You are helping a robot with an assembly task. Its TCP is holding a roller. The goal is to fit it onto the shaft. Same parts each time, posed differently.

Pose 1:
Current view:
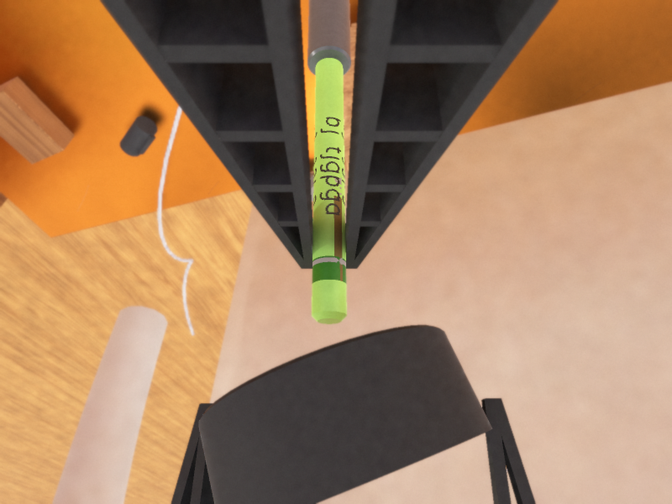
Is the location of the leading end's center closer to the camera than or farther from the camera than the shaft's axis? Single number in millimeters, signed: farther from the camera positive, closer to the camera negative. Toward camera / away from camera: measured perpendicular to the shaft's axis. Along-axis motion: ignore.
4.8
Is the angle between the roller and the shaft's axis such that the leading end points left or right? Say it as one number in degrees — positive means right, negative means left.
-20
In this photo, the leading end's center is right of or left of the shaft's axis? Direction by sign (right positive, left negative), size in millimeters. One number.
-0.6
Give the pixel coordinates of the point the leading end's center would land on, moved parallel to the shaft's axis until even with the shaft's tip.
[326, 326]

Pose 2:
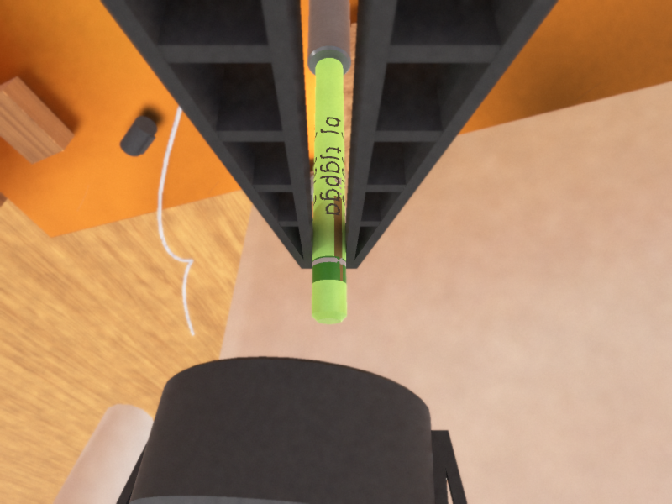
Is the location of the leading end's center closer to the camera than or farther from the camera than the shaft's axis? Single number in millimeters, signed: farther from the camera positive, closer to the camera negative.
4.7
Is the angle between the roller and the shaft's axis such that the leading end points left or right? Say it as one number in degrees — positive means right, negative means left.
5
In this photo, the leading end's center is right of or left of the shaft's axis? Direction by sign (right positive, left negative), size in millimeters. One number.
-6.1
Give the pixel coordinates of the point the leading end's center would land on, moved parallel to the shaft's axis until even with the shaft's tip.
[299, 326]

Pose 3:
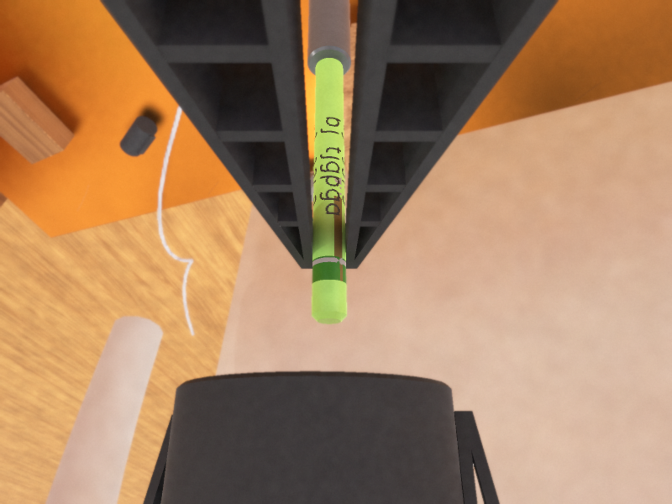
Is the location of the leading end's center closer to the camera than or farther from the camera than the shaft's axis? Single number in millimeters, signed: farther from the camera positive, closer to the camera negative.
1.2
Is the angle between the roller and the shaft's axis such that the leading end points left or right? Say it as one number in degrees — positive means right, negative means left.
0
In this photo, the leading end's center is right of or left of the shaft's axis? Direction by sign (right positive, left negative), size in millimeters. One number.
-2.7
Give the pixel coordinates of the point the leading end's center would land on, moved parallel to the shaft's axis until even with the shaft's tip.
[316, 322]

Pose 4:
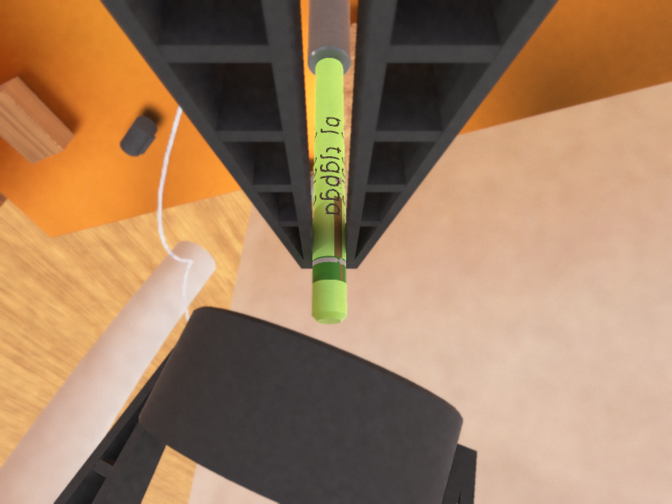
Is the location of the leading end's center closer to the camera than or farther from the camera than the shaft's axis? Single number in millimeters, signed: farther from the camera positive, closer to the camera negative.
-4.8
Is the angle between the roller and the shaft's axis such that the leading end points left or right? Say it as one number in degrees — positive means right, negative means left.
21
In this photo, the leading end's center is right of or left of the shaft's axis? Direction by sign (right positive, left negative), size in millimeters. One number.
-0.9
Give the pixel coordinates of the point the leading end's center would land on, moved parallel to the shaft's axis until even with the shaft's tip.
[324, 315]

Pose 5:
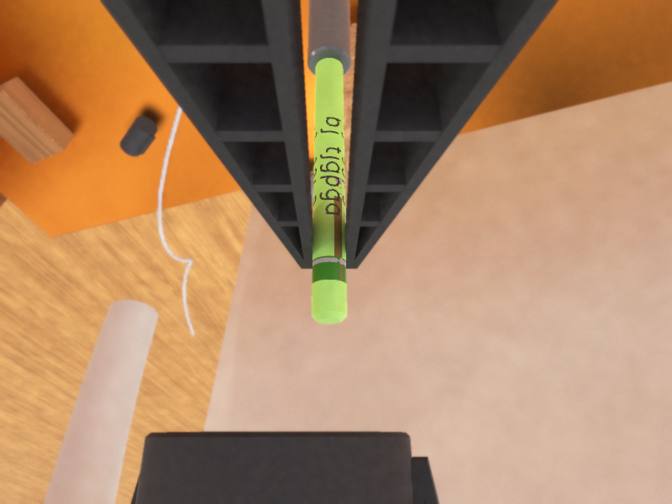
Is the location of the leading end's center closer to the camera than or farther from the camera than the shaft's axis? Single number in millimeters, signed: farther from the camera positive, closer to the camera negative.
9.1
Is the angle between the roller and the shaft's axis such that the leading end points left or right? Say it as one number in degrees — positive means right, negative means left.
0
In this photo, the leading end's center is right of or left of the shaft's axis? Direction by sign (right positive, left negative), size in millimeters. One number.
-9.2
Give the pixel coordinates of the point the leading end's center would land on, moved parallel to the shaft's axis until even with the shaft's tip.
[285, 330]

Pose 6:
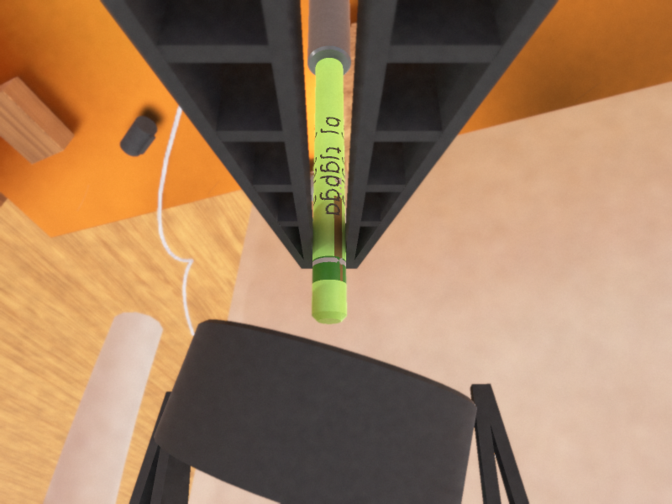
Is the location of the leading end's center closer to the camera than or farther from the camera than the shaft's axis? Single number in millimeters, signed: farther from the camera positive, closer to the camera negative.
-4.6
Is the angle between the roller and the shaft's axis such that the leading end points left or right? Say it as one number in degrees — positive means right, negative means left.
16
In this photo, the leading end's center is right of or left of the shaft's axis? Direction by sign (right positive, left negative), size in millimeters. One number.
0.9
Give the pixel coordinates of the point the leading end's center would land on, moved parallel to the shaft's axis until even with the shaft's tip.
[333, 315]

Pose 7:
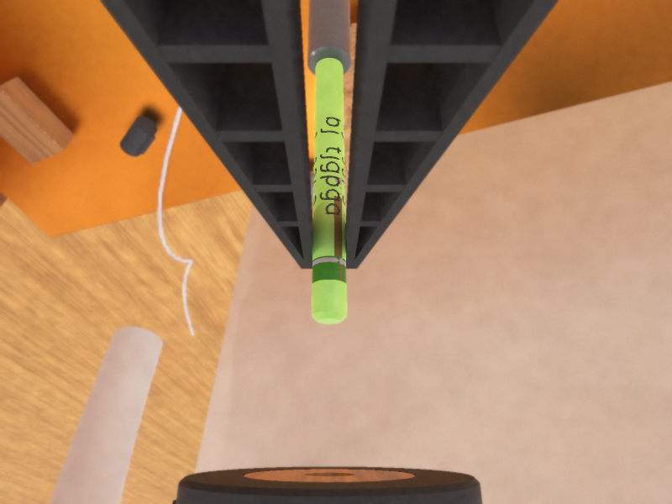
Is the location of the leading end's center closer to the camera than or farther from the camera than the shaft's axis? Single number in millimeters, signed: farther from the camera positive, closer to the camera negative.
0.0
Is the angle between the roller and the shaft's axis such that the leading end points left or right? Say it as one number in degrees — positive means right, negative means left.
0
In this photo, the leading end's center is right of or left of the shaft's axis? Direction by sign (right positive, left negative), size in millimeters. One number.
0.0
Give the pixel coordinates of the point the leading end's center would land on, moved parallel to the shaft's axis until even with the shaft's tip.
[329, 321]

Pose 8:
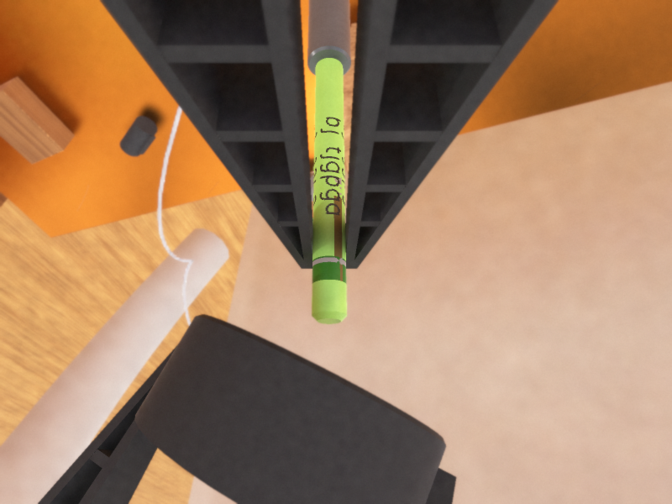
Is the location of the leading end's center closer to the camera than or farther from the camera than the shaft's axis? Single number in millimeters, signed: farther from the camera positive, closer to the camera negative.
-1.1
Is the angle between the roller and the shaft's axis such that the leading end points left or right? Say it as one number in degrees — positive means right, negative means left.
26
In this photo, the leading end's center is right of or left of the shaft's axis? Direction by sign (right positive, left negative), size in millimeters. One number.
-2.2
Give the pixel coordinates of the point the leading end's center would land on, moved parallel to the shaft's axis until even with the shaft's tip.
[318, 319]
